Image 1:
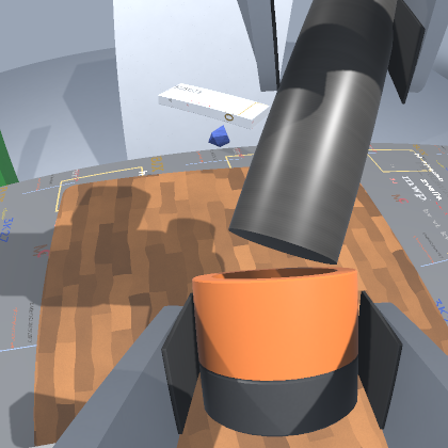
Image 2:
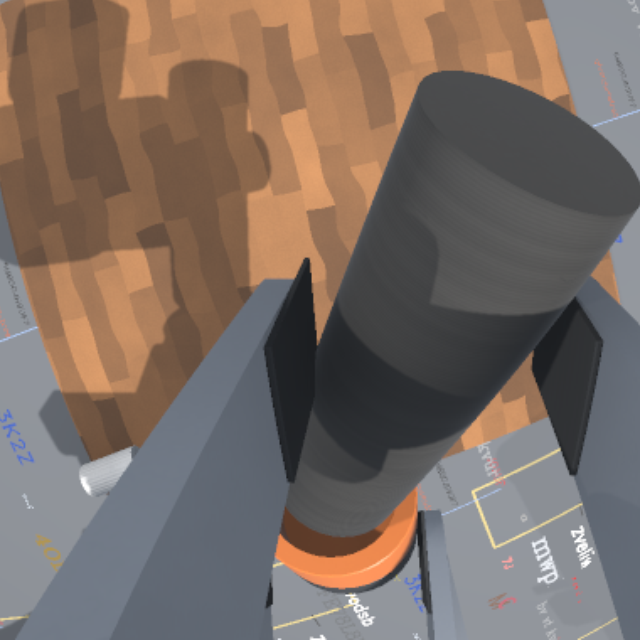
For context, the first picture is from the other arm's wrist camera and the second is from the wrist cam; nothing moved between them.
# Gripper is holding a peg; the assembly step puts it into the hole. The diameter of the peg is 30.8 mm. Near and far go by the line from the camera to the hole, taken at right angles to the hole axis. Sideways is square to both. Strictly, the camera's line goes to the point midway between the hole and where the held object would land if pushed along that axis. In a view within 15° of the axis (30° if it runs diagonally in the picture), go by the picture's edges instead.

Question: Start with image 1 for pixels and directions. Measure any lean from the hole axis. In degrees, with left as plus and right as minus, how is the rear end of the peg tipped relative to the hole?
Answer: -20.5°
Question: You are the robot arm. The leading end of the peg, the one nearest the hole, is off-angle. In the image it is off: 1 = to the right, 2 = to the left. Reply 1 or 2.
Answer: 2
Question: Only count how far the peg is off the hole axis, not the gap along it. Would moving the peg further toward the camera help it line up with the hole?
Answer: Yes
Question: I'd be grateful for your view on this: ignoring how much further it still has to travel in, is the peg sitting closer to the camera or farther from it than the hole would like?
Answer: farther
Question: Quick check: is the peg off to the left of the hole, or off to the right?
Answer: It's off to the right.
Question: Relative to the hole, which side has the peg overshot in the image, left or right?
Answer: Right
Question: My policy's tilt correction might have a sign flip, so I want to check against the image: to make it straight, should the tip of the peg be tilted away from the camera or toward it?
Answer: The tip should be tilted away from the camera.
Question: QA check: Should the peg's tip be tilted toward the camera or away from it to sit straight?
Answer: The tip should be tilted 5.3° away from the camera.
